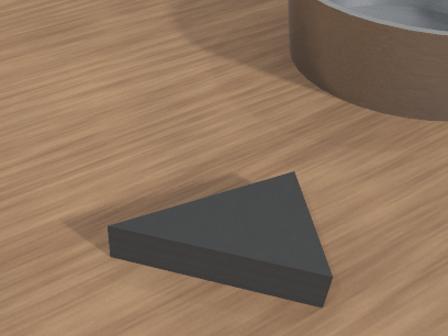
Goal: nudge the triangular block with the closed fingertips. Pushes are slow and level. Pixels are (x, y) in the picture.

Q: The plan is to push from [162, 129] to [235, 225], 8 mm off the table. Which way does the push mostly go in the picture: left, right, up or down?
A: down

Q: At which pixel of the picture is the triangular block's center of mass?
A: [241, 237]

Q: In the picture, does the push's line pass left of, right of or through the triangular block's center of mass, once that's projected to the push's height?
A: Through it

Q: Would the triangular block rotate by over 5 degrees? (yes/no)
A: no
